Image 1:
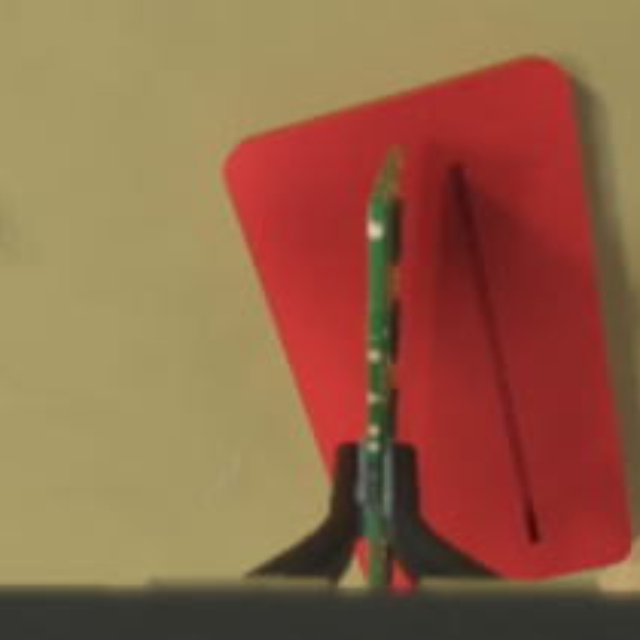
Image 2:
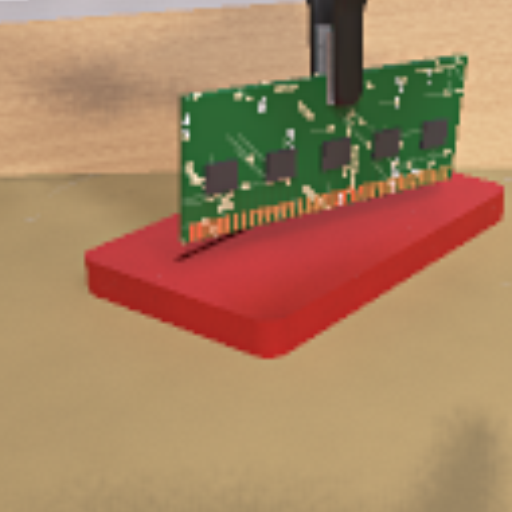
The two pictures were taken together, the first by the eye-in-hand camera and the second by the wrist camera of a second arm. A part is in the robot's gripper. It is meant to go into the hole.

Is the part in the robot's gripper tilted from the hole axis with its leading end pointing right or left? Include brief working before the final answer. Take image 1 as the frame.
Leading end at (391, 379)
30 mm back along its center line: (373, 479)
If it were straight, that would be at (394, 474)
The difference has a component of 21.3 px left
At about 7.5 px/mm, that's 21.3 / 7.5 = 2.8 mm
Its back end leans asin(2.8 / 30) = 5° that way, so its leading end points right
Final answer: Right
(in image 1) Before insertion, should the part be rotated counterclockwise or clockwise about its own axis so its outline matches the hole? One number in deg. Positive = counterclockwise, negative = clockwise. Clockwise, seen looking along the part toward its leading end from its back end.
16
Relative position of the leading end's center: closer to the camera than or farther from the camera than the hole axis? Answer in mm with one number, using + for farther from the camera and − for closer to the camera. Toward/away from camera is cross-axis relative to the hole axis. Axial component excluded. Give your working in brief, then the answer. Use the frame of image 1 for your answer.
Image 1: leading end at (391, 379), hole at (500, 377)
Image 2: leading end at (327, 207), hole at (288, 208)
Let g be the gap along the axis, d the offset away from image 1's camera, and s the offset to the right in image 1
s ≈ -18.0 mm
In image 1 it looks -5.0 mm out along the axis: 0.43 g + 0.89 d + 0.13 s = -5.0
In image 2 it looks 0.1 mm out along the axis: 0.93 g + 0.27 d + 0.26 s = 0.1
Solving: g = 7.0 mm, d = -6.4 mm
Final answer: -6.4
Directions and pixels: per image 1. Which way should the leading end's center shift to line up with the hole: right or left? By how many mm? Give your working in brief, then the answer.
Leading end at (391, 379), hole at (500, 377)
Gap along the axis ≈ 7.0 mm
Pushed straight in, it lands at (391, 362)
Its miss has a component of 105.4 px left
Scale that way ≈ 5.85 px/mm
Offset = 105.4 / 5.85 = 18.0 mm
Final answer: Right, 18.0 mm
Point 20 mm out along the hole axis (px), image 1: (516, 432)
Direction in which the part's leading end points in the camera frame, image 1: [0.09, -0.53, 0.84]
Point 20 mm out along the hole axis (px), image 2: (286, 126)
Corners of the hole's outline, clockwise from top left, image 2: (176, 257), (372, 167), (378, 169), (184, 259)
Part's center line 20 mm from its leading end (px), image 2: (334, 121)
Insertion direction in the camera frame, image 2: [-0.04, 0.90, 0.43]
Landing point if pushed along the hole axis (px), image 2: (328, 236)
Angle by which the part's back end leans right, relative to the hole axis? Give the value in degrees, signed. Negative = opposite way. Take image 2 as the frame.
4
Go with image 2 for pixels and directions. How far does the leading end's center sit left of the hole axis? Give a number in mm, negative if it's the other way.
-8.9
